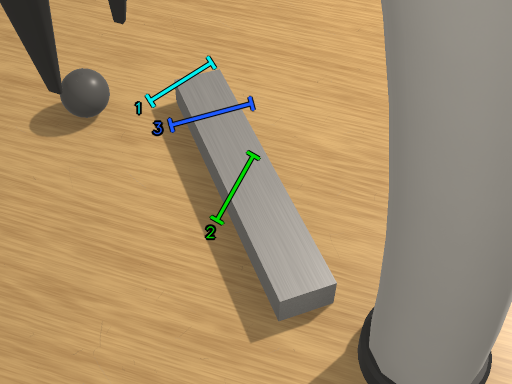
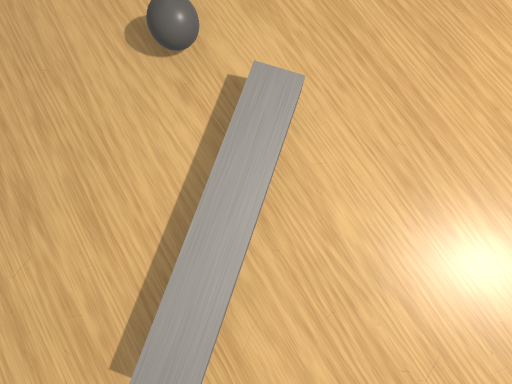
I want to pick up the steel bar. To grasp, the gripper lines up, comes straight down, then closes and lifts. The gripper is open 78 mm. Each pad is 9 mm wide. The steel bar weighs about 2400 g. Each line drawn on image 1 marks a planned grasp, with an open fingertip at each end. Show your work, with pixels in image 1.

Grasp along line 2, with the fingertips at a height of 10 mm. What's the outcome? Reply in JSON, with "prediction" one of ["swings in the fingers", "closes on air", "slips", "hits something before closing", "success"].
Open fingertips: [216, 220] and [253, 155]
Way in: a finger hits the steel bar at [249, 140].
Answer: {"prediction": "hits something before closing"}
